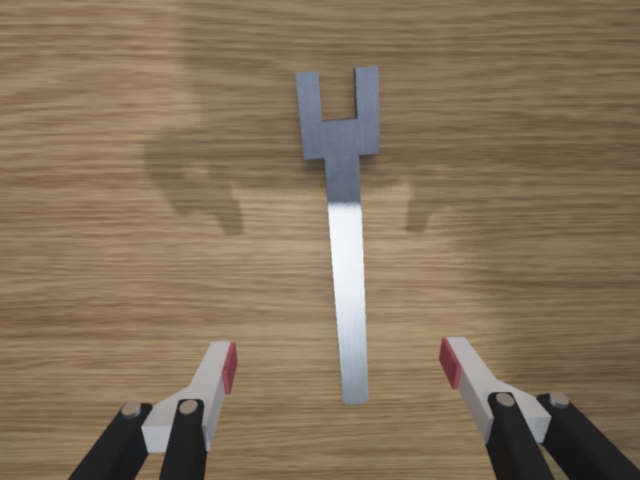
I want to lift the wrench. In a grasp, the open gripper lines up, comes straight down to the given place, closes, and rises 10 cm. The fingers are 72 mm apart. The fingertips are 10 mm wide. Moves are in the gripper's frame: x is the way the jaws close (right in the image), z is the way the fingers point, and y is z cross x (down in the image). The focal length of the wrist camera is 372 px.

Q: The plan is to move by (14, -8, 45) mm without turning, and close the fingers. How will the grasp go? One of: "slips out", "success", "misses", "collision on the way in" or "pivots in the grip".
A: misses

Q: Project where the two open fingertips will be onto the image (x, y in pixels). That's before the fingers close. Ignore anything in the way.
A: (283, 271) and (440, 269)
